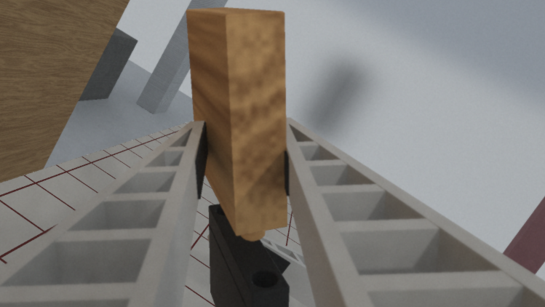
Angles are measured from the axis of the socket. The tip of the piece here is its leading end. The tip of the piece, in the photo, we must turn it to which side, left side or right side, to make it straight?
left
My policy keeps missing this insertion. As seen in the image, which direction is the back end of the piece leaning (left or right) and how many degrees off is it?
Left, 2 degrees
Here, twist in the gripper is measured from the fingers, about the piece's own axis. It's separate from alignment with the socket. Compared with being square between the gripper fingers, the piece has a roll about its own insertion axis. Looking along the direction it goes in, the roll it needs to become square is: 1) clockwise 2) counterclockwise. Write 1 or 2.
1
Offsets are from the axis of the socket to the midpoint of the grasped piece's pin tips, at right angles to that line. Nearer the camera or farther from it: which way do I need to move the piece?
Nearer the camera.
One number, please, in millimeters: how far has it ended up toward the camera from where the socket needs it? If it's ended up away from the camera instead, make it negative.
-8.1 mm
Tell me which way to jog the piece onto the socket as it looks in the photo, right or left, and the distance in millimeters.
Right, 2.8 millimeters
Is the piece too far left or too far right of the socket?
left
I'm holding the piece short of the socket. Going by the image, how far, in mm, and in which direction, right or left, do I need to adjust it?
2.8 mm, right
